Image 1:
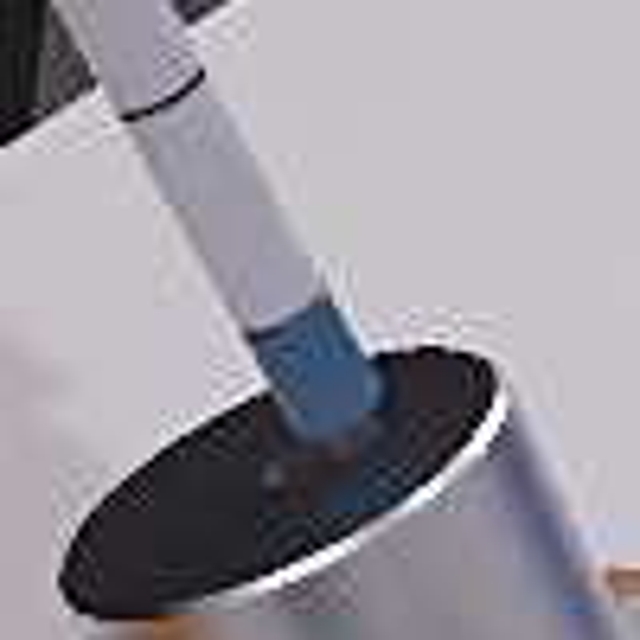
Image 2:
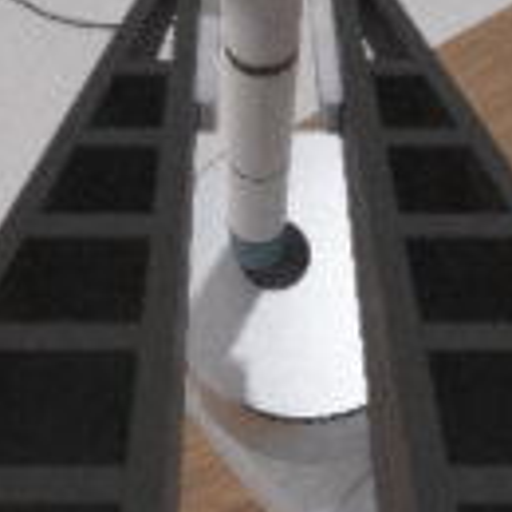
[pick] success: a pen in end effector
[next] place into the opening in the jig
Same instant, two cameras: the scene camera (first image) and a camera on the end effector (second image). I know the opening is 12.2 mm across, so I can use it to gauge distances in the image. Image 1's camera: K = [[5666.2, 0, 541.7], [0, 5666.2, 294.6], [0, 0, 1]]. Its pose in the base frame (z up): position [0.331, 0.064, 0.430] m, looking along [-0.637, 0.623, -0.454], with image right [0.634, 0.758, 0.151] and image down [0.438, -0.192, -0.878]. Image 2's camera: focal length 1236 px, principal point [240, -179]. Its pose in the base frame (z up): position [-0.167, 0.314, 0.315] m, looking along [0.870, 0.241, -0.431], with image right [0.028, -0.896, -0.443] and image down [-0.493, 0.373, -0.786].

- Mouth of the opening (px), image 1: [322, 453]
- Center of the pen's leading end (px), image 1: [342, 416]
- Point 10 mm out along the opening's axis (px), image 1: [279, 365]
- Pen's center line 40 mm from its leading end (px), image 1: [150, 72]
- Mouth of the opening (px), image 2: [275, 254]
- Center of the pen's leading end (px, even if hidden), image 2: [255, 243]
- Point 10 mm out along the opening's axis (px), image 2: [272, 234]
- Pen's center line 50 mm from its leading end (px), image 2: [259, 111]
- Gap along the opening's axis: 2.4 mm
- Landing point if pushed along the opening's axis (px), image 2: [256, 247]
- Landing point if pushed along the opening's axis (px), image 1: [353, 437]
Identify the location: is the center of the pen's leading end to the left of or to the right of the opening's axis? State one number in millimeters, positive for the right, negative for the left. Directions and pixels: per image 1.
3.3
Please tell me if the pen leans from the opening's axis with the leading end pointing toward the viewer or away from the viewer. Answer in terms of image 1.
Away
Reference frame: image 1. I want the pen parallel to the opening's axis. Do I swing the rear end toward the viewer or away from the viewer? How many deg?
Away, 2.6 deg
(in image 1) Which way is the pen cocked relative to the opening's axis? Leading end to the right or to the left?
Right
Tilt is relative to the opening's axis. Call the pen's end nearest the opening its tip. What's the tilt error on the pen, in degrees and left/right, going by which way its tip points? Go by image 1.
2.8° right
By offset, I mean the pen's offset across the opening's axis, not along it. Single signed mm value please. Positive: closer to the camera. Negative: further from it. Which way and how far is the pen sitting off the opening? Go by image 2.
-1.5
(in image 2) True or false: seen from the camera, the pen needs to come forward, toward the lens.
True
